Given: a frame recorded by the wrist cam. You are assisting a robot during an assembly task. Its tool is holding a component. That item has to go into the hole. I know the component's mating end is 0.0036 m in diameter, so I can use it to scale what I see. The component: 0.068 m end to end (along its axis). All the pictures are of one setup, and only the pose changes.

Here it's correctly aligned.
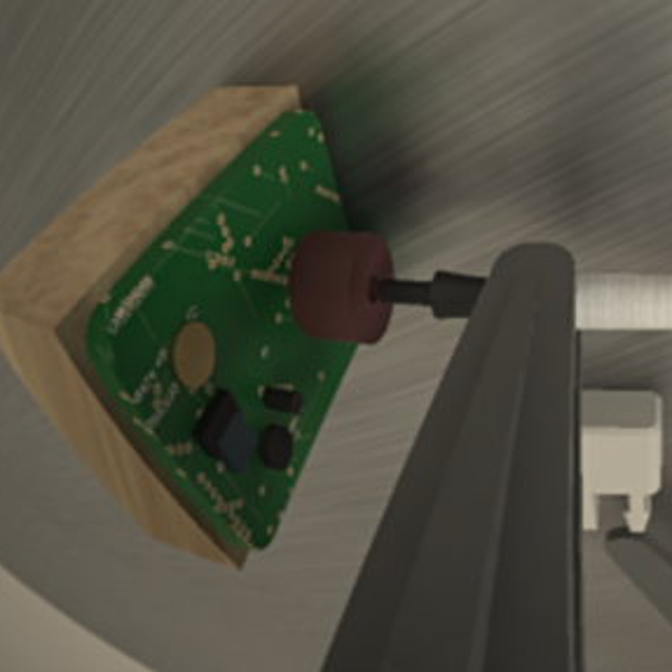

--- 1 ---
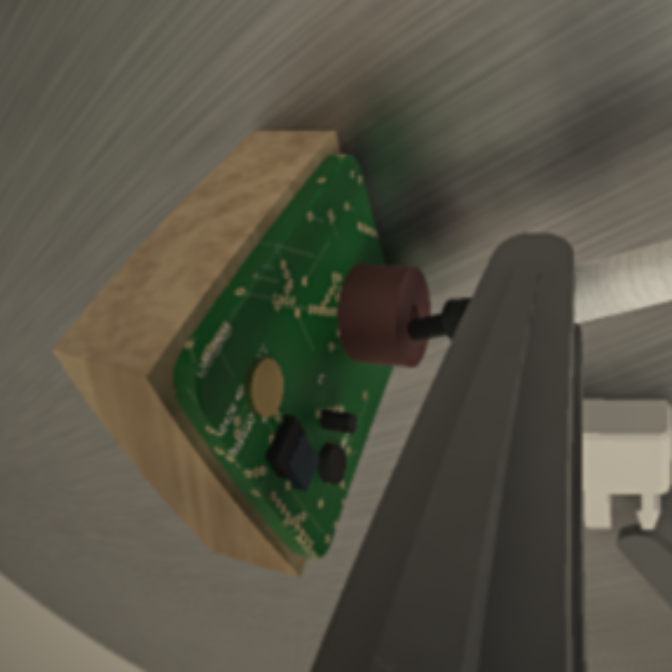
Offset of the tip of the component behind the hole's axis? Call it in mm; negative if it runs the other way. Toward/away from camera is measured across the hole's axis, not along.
-2.1
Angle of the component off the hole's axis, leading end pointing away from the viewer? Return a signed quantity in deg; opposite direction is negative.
23
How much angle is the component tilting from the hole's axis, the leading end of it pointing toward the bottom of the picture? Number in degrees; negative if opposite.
12
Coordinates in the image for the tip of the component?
(414, 330)
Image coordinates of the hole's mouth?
(414, 317)

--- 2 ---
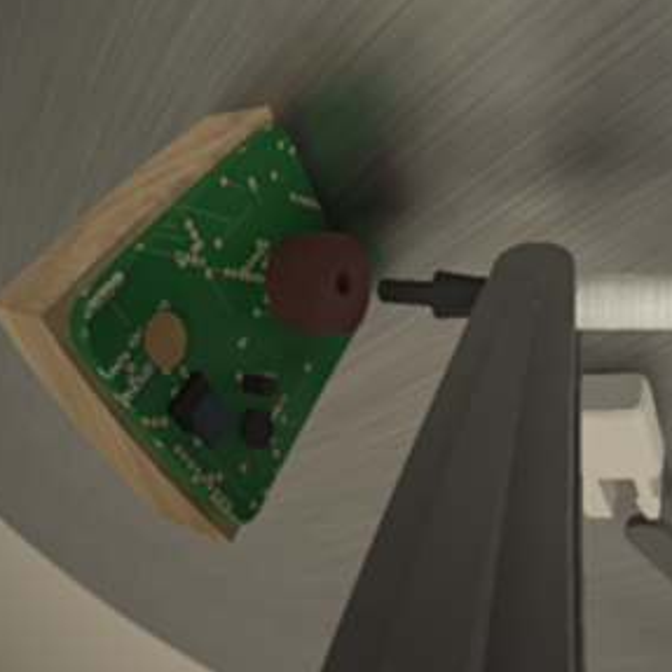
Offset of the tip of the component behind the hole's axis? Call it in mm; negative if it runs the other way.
-4.9
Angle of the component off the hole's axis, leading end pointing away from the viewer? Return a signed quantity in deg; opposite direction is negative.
-8
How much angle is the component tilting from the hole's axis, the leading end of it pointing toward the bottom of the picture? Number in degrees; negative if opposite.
-4
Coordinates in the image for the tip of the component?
(382, 290)
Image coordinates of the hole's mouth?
(343, 283)

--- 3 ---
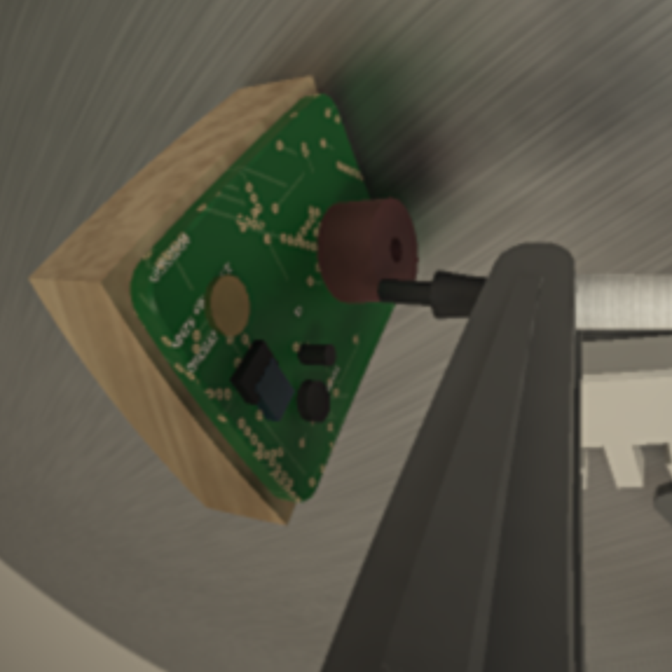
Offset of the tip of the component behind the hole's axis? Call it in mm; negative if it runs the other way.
-8.1
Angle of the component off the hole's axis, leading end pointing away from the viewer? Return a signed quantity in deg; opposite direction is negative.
-5
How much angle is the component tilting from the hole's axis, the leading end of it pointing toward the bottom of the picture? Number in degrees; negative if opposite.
-6
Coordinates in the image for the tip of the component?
(382, 290)
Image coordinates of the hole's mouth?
(396, 249)
